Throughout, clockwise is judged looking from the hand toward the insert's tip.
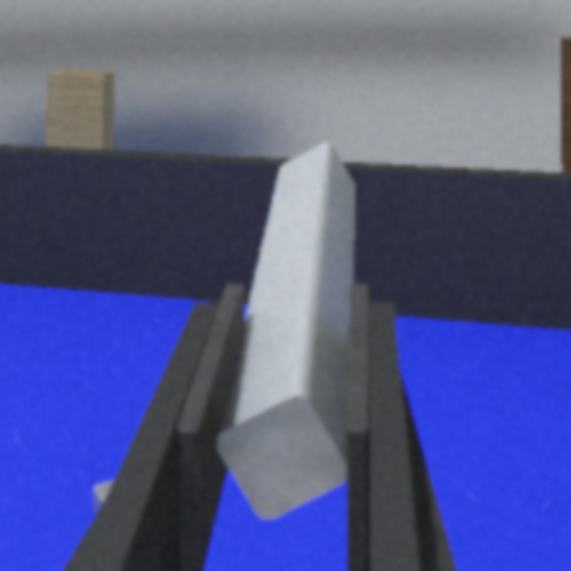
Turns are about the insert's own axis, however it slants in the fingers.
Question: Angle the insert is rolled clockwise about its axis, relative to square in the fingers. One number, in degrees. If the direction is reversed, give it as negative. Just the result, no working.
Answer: -29
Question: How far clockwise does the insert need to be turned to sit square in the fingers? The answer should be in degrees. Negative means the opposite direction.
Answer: 29
